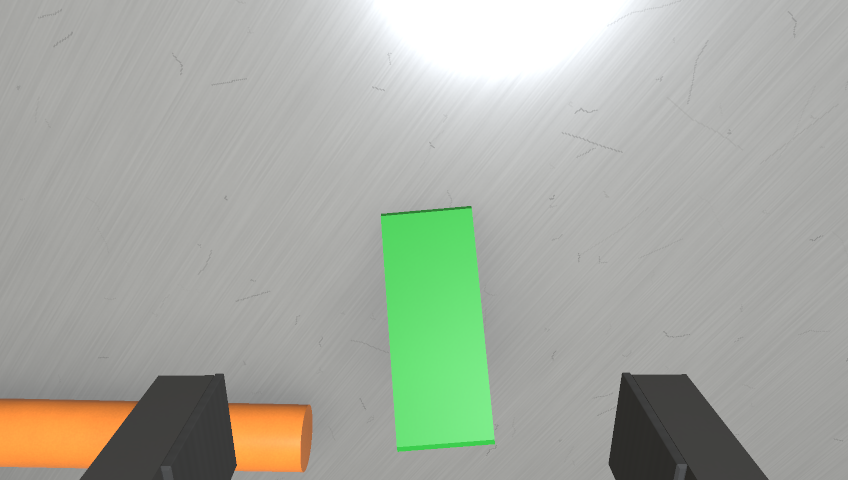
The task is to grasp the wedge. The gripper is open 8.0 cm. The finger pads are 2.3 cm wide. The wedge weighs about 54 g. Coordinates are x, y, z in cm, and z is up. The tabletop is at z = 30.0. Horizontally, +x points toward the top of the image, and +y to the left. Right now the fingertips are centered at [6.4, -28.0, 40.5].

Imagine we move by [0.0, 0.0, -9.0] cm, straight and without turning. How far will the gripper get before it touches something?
All the way

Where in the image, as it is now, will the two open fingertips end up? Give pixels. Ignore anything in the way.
[310, 256] and [532, 256]

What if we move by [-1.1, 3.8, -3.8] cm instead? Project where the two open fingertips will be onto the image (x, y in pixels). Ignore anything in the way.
[141, 366] and [429, 366]

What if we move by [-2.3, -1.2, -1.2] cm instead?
[306, 467] and [634, 466]
